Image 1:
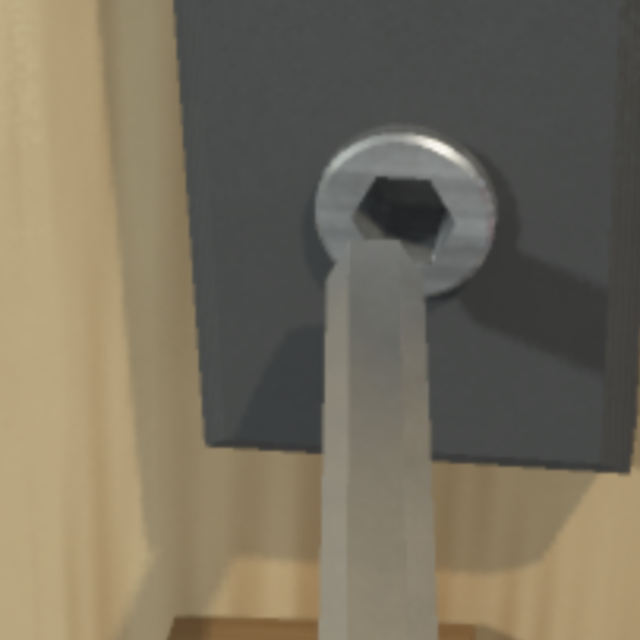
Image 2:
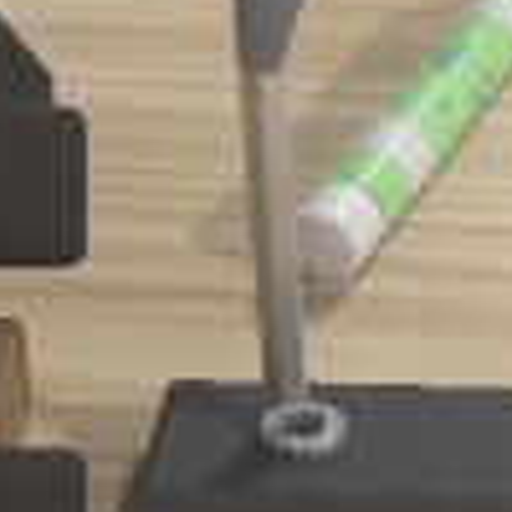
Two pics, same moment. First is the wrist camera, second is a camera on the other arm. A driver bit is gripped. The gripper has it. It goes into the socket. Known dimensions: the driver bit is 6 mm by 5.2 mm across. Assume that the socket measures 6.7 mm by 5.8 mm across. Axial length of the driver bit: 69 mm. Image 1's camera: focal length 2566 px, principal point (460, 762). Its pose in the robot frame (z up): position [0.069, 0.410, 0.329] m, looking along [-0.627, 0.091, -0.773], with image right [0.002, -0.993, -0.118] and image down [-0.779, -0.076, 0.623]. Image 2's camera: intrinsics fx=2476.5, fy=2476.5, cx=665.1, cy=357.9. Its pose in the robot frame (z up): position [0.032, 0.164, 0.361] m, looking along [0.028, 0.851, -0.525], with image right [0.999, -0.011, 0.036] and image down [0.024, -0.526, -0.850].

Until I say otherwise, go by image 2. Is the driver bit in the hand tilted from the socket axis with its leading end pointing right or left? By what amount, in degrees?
1° right
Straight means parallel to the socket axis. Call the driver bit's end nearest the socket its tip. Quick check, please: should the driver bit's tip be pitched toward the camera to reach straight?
Yes
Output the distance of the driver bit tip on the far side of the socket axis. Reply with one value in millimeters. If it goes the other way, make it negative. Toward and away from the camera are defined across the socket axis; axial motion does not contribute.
2
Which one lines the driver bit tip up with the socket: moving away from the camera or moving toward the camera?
toward
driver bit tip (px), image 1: (375, 275)
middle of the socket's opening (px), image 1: (403, 220)
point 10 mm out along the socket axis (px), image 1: (380, 298)
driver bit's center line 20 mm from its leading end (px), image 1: (376, 445)
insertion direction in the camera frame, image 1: [0.12, -0.62, 0.77]
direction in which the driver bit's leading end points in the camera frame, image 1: [-0.03, -0.62, 0.78]
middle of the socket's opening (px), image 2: (301, 424)
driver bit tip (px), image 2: (286, 394)
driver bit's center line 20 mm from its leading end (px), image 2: (277, 272)
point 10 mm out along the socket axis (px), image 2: (298, 357)
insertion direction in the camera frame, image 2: [-0.04, 0.85, 0.52]
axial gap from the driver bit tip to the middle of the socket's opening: 4 mm
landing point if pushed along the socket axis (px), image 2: (287, 418)
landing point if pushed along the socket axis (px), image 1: (383, 248)
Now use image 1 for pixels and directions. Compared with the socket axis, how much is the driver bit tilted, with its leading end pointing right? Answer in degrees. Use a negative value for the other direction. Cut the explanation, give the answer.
-8
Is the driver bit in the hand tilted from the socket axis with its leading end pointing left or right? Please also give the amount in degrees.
8° left
